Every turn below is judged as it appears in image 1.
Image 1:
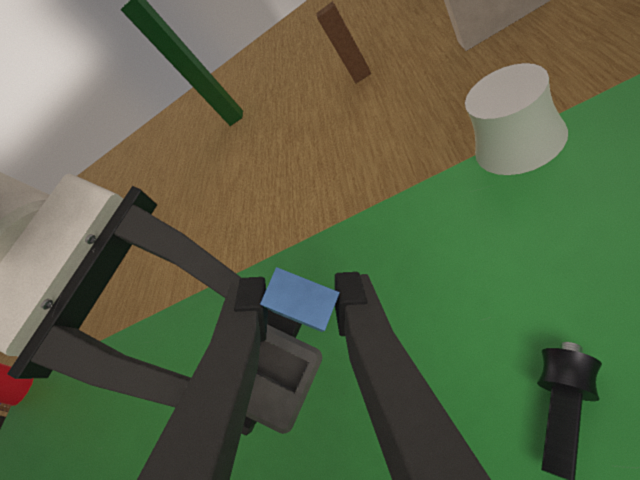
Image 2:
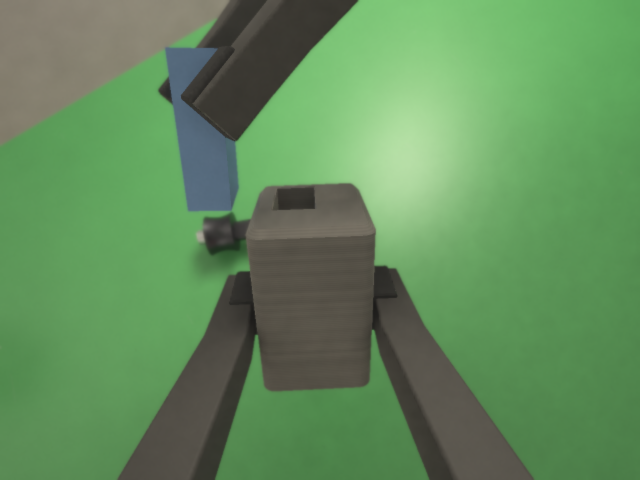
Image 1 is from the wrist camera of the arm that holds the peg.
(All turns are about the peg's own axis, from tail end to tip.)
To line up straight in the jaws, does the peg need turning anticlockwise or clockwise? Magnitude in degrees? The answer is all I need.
Anticlockwise, 25 degrees
